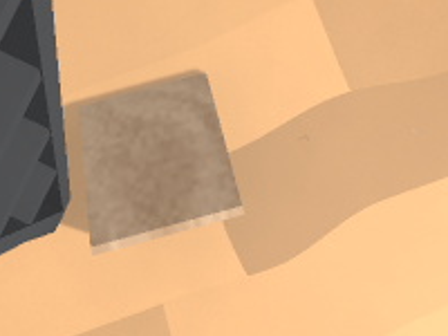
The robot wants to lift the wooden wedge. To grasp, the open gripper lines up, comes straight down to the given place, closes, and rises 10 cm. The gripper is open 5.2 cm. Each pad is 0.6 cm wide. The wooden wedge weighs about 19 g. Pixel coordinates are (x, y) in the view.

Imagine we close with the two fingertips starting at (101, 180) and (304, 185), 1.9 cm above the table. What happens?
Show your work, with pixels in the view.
Way in: a finger hits the wooden wedge at (94, 191).
Answer: A finger hits the wooden wedge on the way in.
